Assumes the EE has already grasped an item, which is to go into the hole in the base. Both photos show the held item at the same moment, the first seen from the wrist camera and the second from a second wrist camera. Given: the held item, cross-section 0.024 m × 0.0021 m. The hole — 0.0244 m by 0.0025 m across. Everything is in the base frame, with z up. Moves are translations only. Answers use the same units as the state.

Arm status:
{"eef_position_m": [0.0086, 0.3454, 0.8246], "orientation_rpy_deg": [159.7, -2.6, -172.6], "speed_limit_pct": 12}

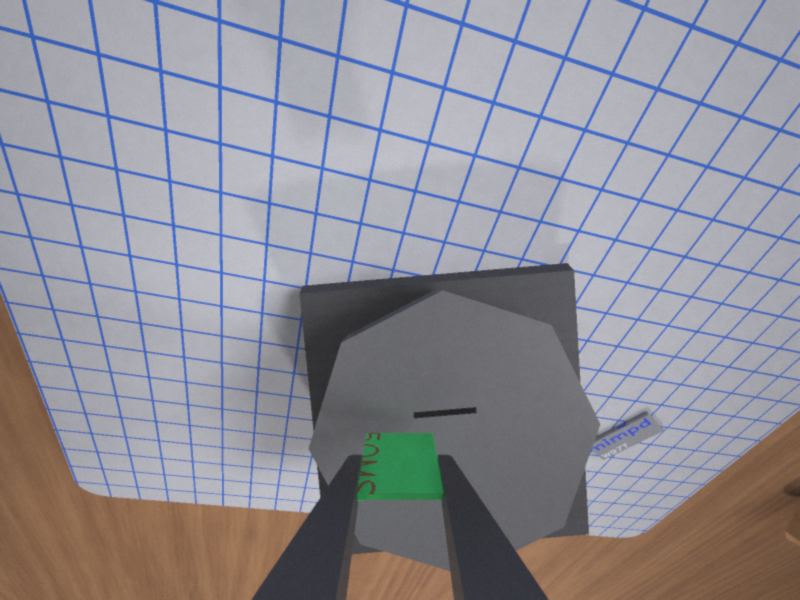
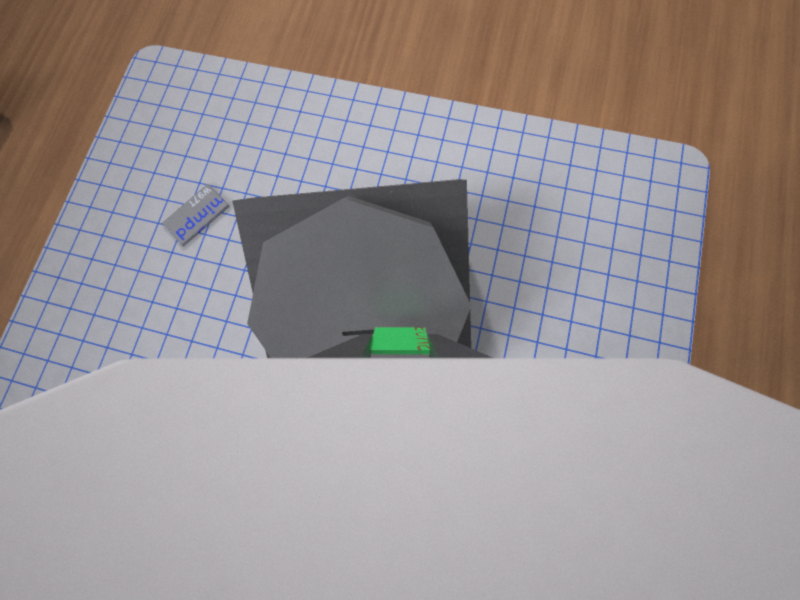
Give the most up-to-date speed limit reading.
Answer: 12%
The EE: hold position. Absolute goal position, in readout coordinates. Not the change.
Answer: [0.0086, 0.3454, 0.8246]
